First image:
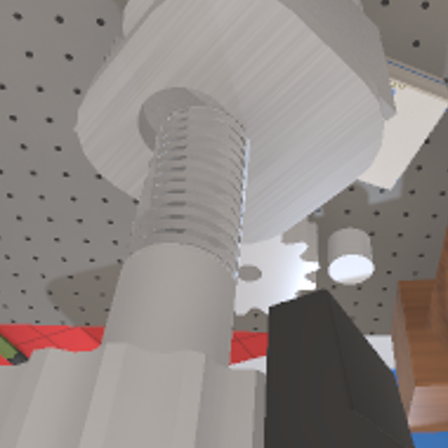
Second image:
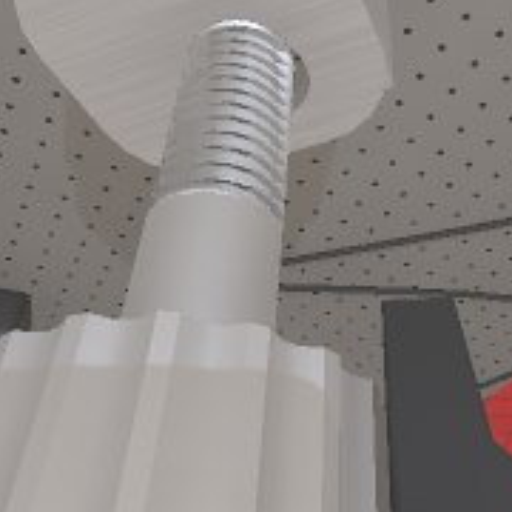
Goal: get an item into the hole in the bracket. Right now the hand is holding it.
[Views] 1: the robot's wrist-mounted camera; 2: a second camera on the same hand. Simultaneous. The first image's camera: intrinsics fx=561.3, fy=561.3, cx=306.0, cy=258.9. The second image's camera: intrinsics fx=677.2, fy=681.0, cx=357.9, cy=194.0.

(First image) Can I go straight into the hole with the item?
No. Shift the item 4.3 mm left and 1.8 mm closer to the camera. Then guide it straight in.
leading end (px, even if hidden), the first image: (204, 141)
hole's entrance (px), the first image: (186, 129)
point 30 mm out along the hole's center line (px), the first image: (164, 227)
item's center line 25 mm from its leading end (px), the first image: (190, 220)
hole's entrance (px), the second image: (255, 80)
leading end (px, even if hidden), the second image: (242, 62)
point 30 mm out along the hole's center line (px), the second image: (239, 199)
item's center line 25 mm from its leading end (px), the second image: (226, 158)
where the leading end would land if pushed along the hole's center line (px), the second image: (242, 61)
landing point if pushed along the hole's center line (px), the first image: (204, 141)

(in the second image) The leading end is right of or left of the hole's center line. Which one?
left

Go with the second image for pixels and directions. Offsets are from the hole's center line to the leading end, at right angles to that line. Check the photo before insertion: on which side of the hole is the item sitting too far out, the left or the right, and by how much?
The left, 2.9 mm
